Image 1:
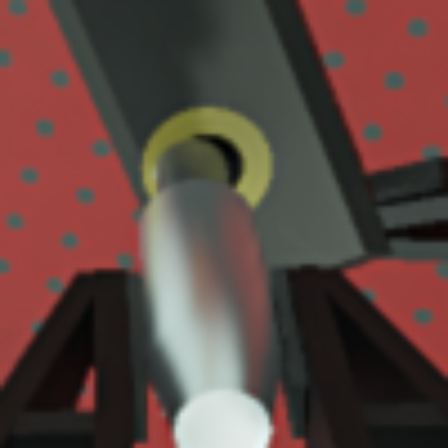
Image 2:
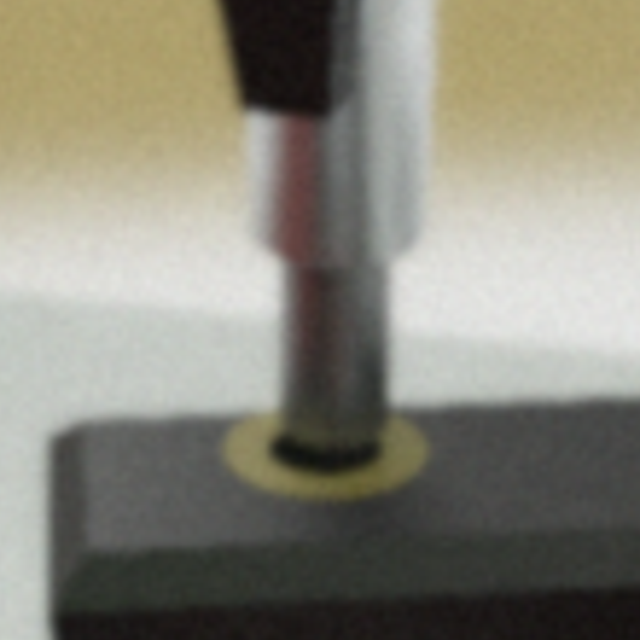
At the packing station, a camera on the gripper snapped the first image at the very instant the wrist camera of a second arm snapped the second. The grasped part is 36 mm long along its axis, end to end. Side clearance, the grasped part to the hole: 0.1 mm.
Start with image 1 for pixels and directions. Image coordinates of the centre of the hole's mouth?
(207, 167)
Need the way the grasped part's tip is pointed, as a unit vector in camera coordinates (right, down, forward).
[0.00, -0.39, 0.92]
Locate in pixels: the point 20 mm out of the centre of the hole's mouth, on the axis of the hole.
(225, 295)
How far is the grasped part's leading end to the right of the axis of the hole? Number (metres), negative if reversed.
-0.0013
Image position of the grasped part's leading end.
(190, 166)
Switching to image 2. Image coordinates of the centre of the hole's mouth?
(325, 449)
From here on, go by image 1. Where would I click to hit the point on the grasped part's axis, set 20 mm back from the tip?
(206, 295)
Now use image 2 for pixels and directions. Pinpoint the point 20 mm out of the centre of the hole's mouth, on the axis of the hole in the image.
(329, 59)
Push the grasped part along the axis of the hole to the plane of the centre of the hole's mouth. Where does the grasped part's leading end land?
(334, 437)
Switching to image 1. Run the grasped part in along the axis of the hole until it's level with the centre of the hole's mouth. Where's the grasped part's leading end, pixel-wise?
(190, 166)
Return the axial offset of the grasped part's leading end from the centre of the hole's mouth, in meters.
0.0002
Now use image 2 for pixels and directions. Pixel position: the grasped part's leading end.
(334, 434)
